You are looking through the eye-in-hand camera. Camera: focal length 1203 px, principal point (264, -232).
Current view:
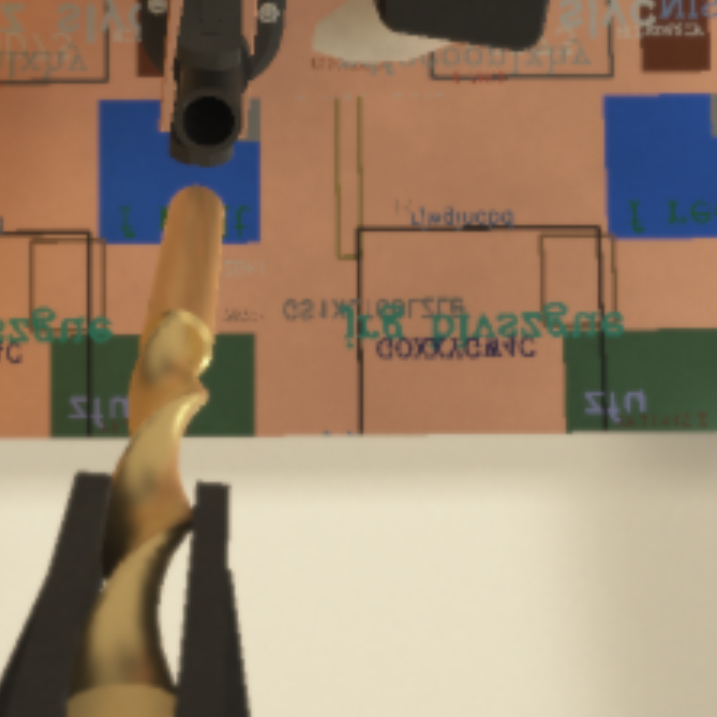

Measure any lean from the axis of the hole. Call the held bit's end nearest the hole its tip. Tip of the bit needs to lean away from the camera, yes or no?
No

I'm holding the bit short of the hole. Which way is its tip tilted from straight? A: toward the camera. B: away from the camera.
B

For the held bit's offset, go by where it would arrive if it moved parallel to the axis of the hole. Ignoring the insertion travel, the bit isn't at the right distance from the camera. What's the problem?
It's too far from the camera.

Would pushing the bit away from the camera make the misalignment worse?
Yes

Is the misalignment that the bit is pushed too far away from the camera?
Yes
